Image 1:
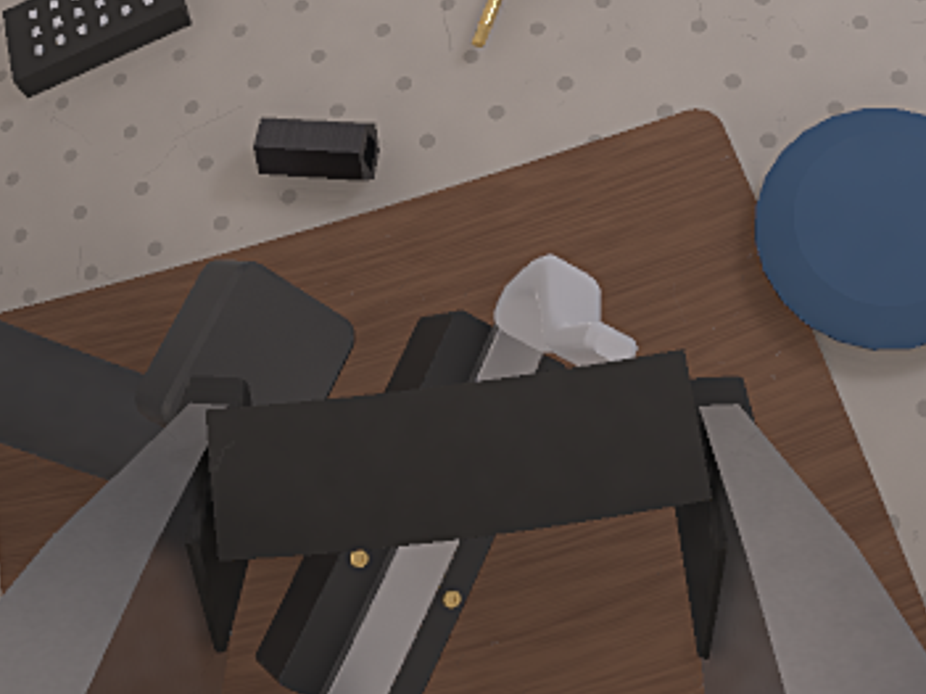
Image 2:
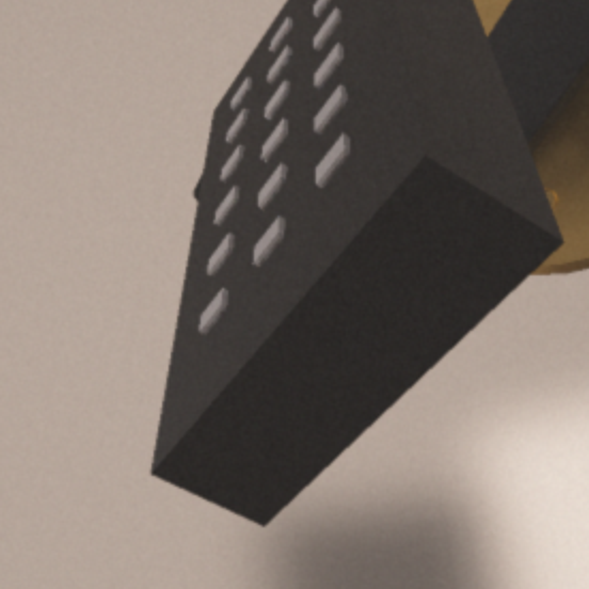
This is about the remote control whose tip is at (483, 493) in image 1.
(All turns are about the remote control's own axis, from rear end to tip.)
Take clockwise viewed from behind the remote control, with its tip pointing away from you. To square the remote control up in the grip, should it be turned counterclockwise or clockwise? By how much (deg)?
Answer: clockwise, 8°
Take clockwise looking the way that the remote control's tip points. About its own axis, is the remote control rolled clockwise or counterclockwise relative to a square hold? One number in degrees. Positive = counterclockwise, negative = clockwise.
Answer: 8
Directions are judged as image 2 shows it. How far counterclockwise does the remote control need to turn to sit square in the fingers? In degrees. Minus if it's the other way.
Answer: 8
